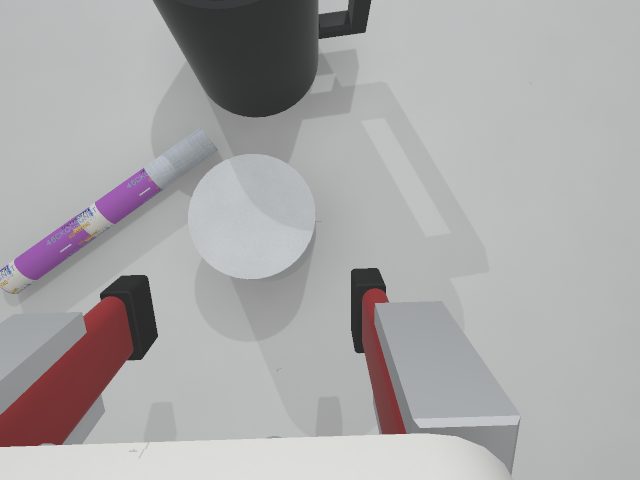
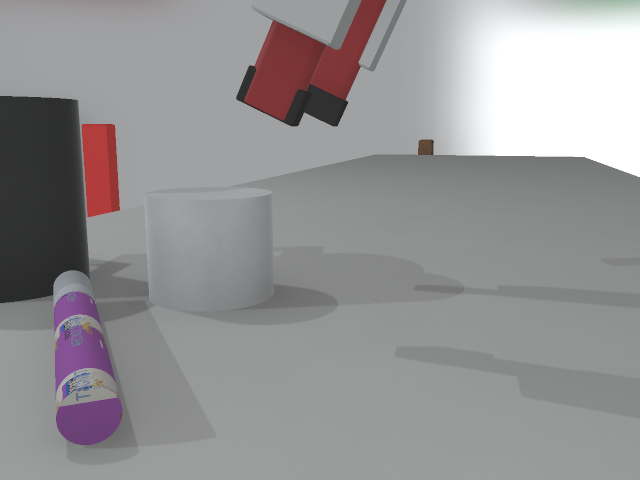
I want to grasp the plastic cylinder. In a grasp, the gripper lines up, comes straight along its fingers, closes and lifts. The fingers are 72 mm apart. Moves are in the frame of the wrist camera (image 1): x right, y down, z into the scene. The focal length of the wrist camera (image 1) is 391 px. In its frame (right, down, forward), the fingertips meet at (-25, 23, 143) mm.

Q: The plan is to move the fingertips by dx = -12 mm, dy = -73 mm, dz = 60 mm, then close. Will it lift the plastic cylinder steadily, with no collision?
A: No.
